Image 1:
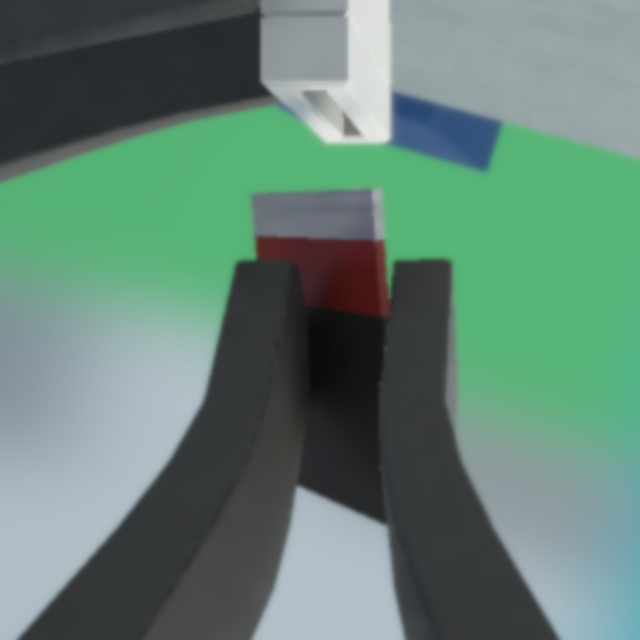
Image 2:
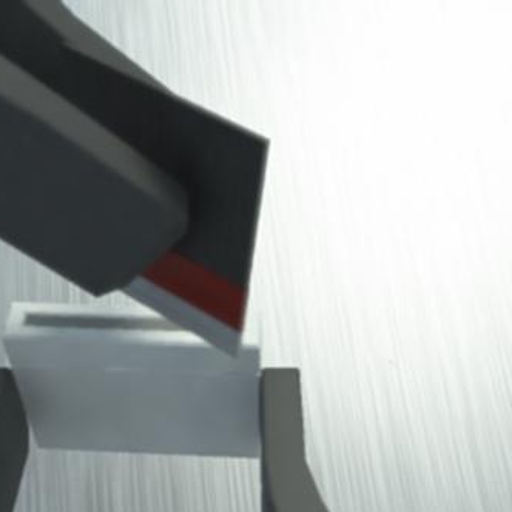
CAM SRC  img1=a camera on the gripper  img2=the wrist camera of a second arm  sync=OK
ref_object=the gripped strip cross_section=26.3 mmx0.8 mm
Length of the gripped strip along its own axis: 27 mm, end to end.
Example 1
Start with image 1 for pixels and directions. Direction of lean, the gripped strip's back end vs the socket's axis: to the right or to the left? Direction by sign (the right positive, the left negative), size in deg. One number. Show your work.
Leading end at (309, 190)
20 mm back along its center line: (327, 418)
If it were straight, that would be at (310, 422)
The difference has a component of 16.8 px to the right
At about 11.53 px/mm, that's 16.8 / 11.53 = 1.5 mm
Its back end leans asin(1.5 / 20) = 4° that way, so its leading end points to the left
Answer: 4

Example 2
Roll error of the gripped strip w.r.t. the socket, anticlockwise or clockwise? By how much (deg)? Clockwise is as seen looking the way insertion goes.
Clockwise, 32 degrees

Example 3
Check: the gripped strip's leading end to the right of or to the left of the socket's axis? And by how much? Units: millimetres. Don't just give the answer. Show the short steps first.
Leading end at (309, 190), socket at (334, 118)
Gap along the axis ≈ 5.8 mm
Pushed straight in, it lands at (309, 123)
Its miss has a component of 25.2 px to the left
Scale that way ≈ 11.82 px/mm
Offset = 25.2 / 11.82 = 2.1 mm
Answer: Left, 2.1 mm

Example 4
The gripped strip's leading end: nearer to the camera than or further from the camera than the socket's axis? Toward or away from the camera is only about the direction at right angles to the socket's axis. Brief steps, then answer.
Image 1: leading end at (309, 190), socket at (334, 118)
Image 2: leading end at (147, 304), socket at (132, 322)
Let g be the gap along the axis, d the offset away from image 1's camera, and s the offset to the right in image 1
s ≈ -2.1 mm
In image 1 it looks 6.2 mm out along the axis: 0.99 g + 0.14 d = 6.2
In image 2 it looks 2.0 mm across the axis (right is positive): 0.92 d + 0.39 s = 2.0
Solving: g = 5.8 mm, d = 3.1 mm
Answer: Further

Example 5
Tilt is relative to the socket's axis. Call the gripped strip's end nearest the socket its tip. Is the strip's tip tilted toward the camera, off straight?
Yes.

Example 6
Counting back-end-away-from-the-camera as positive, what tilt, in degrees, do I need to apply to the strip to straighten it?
-6 degrees

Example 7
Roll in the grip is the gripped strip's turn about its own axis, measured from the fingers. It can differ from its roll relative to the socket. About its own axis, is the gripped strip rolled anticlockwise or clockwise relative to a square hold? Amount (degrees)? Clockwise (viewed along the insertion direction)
Clockwise, 32 degrees
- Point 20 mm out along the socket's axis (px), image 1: (335, 356)
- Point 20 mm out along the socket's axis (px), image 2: (111, 190)
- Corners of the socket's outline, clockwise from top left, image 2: (25, 312), (243, 320), (242, 332), (21, 324)
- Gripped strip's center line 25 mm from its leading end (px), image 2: (153, 108)
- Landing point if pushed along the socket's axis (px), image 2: (151, 338)

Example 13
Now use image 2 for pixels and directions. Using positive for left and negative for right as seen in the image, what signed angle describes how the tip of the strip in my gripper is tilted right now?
7°

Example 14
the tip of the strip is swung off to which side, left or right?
left
